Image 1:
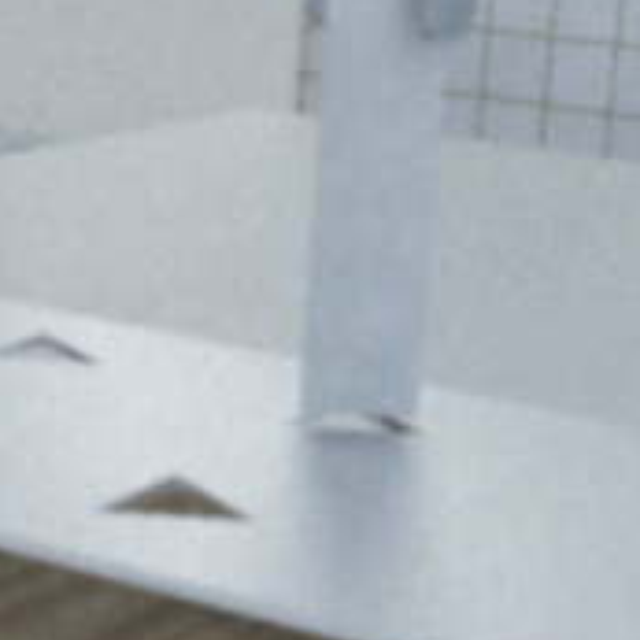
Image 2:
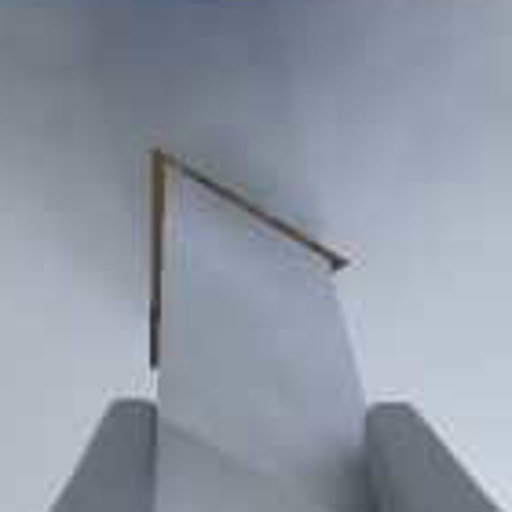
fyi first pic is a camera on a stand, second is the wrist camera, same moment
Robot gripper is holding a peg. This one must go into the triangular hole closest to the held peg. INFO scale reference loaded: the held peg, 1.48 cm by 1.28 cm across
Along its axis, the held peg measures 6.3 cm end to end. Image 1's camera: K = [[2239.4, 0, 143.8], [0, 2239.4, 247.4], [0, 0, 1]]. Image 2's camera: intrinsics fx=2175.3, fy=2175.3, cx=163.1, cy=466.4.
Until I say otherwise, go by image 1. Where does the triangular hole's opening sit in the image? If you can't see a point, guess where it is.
[351, 417]
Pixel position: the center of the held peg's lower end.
[355, 405]
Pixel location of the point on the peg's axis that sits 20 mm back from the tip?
[366, 251]
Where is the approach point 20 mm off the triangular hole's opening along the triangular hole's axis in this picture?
[364, 263]
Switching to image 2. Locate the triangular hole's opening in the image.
[217, 261]
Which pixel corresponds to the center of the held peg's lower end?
[218, 257]
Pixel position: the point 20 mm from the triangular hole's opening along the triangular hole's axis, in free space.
[224, 330]
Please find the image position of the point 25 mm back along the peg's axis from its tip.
[224, 346]
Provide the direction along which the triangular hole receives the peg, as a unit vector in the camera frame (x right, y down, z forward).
[0.00, -0.33, 0.94]
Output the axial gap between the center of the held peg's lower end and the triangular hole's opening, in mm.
1.5
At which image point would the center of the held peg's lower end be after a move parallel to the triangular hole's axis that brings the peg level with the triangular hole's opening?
[218, 253]
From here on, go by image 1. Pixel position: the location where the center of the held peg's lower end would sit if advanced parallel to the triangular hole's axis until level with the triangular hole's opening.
[354, 416]
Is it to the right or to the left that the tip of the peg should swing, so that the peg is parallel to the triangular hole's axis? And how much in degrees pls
0.4° left
